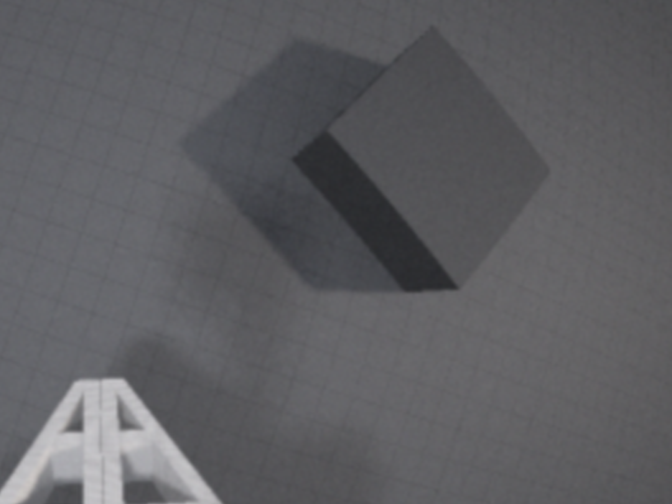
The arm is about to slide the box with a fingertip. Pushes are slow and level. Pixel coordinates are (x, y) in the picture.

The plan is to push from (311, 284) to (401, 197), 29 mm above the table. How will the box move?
It slides along with almost no turn.
